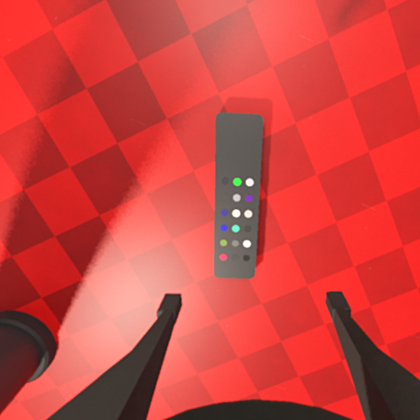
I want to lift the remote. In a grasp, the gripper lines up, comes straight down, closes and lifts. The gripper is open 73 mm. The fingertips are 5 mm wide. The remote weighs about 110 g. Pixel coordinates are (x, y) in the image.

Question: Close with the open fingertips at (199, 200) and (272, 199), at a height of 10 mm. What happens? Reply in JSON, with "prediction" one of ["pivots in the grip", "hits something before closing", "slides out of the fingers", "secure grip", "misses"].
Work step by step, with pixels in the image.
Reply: Way in: clear.
The fingers overlap it by 8 mm from their tips.
Width at the pads: 44 mm
Once gripped, the pads press on it head-on.
Weight: about 110 g
Center of mass: (237, 199), 1 mm horizontally from the middle of where it's gripped
The pads can hold that.
Answer: {"prediction": "secure grip"}
